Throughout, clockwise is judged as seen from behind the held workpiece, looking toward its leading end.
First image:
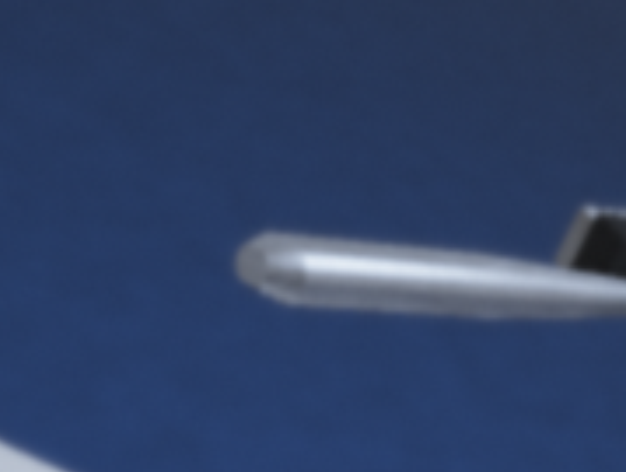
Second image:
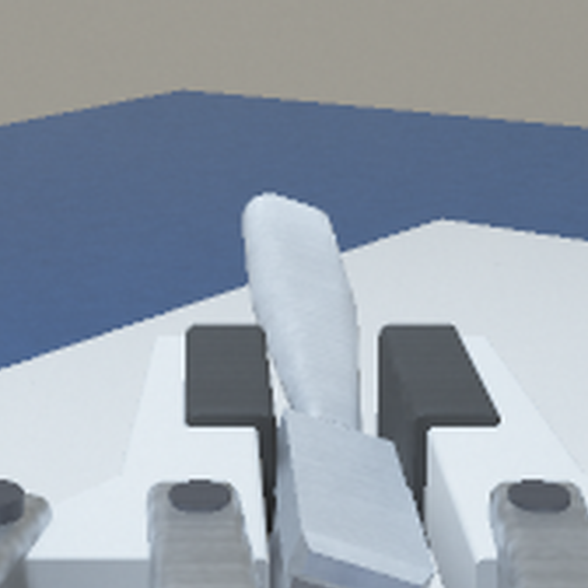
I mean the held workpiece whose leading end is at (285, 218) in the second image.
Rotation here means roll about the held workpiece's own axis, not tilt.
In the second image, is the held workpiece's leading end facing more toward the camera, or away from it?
Away

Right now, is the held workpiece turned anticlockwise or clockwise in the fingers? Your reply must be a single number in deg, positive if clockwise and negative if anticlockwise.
+19

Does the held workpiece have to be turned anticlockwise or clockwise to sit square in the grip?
Anticlockwise
